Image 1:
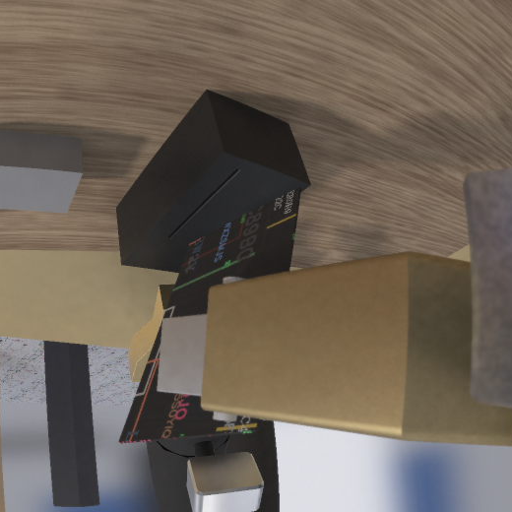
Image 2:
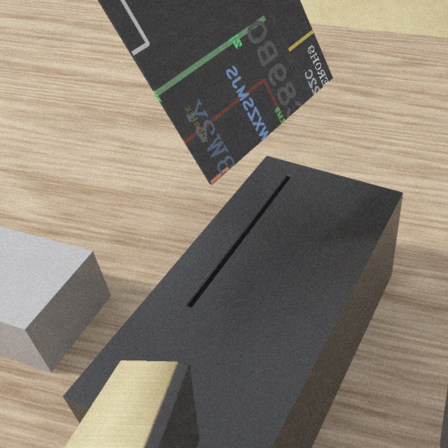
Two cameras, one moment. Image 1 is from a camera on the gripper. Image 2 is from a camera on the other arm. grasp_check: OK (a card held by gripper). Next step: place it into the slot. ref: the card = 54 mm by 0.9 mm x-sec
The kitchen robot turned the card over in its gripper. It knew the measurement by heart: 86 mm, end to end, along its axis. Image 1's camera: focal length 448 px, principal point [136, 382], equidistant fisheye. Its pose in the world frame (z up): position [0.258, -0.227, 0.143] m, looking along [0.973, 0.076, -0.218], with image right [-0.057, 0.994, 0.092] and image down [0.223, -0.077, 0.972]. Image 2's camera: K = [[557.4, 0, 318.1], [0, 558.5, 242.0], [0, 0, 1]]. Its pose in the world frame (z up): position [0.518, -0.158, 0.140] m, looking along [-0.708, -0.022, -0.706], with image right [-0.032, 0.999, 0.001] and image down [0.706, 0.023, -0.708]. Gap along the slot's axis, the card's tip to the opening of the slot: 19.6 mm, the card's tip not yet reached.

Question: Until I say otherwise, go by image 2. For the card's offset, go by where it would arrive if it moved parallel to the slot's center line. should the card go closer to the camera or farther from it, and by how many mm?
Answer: closer to the camera, 20 mm

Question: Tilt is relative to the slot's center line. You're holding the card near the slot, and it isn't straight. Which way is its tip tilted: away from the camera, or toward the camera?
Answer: toward

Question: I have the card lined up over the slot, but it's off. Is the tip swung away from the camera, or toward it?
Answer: Toward the camera.

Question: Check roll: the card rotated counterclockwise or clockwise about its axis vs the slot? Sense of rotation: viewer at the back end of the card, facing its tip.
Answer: clockwise

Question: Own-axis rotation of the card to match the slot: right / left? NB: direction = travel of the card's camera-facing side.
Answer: right
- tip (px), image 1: [240, 217]
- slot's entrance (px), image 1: [200, 207]
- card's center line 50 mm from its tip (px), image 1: [209, 328]
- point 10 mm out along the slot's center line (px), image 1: [204, 226]
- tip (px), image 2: [277, 126]
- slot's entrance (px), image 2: [244, 233]
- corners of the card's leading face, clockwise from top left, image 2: [213, 181], [328, 80], [330, 80], [216, 181]
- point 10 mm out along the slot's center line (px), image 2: [241, 205]
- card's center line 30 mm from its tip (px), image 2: [223, 19]
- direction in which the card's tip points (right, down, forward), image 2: [0.40, 0.77, 0.50]
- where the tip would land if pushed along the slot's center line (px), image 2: [280, 183]
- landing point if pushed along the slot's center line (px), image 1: [230, 176]

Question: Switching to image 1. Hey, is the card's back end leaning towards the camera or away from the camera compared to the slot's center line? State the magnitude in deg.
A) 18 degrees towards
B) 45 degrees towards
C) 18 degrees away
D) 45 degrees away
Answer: A
